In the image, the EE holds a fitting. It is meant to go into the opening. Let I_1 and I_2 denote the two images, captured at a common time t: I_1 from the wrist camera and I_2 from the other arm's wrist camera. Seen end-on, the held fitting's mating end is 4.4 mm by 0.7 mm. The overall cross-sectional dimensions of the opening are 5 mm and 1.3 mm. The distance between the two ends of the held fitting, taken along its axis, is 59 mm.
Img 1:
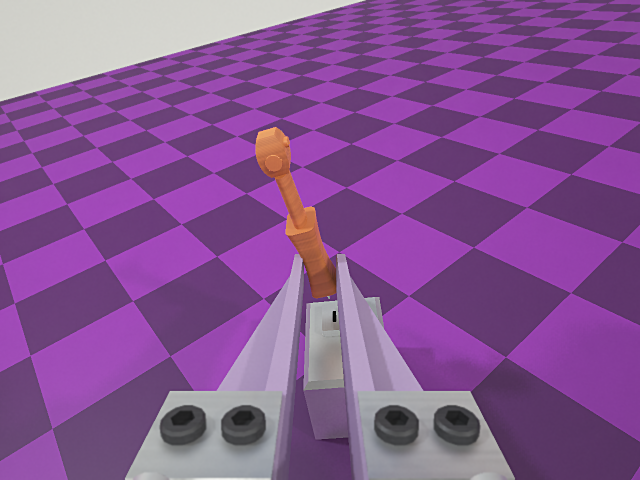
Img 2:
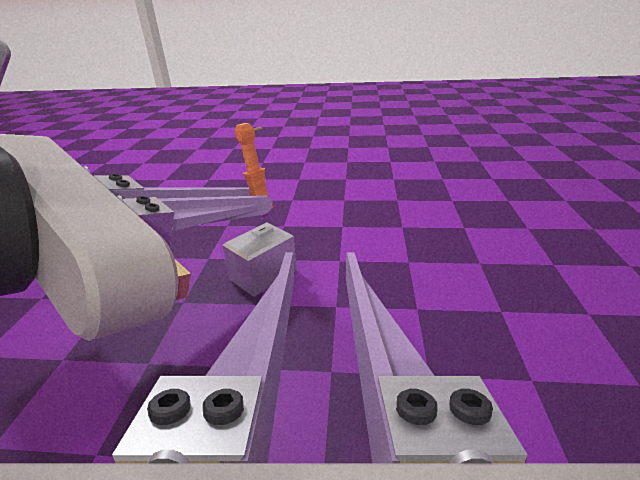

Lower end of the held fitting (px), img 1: [329, 294]
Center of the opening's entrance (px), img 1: [334, 316]
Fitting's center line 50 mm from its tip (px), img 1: [277, 163]
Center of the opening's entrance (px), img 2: [262, 229]
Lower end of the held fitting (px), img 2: [264, 217]
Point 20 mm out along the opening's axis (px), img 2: [258, 201]
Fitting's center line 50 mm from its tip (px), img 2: [246, 139]
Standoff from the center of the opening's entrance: 6.8 mm
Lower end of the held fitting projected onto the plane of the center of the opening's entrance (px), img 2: [266, 226]
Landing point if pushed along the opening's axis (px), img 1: [331, 308]
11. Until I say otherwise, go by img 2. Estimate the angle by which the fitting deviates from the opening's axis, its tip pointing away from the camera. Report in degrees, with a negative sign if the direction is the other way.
-8
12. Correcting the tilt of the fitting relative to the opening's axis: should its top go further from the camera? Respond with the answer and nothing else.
No
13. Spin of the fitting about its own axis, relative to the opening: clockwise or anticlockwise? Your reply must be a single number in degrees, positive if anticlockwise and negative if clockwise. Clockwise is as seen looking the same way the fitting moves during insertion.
0
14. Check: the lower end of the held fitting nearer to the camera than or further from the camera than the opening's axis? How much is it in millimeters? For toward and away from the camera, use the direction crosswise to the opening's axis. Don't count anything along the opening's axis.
Further, 2.7 mm
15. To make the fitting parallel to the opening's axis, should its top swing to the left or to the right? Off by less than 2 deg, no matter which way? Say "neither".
Right
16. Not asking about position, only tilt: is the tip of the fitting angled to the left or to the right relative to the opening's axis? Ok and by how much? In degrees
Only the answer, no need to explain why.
Right, 5 deg
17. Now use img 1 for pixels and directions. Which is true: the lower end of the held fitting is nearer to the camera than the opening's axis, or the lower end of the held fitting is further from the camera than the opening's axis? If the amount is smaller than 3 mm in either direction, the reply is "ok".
Further
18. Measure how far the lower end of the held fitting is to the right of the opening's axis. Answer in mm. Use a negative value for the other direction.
-0.5
